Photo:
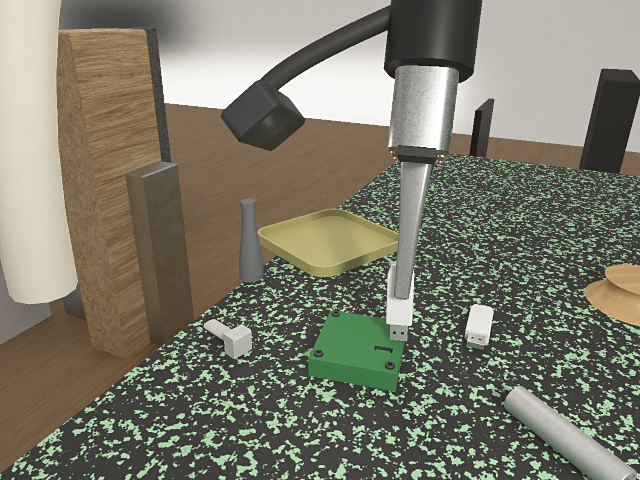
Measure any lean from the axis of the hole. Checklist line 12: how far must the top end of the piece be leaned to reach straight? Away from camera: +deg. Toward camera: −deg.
-14°
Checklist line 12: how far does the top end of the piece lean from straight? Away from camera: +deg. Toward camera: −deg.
14°
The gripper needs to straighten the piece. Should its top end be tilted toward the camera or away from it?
toward
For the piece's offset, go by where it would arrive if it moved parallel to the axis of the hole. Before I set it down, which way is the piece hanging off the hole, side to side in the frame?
Right
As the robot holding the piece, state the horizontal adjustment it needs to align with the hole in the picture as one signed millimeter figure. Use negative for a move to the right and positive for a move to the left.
+9.6 mm
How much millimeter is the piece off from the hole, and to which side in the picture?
9.6 mm to the right
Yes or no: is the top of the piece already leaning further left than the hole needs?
yes
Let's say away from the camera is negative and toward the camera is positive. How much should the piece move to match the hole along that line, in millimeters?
+10.0 mm
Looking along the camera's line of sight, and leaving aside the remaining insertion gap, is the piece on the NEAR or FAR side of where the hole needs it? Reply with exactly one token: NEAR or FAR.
FAR
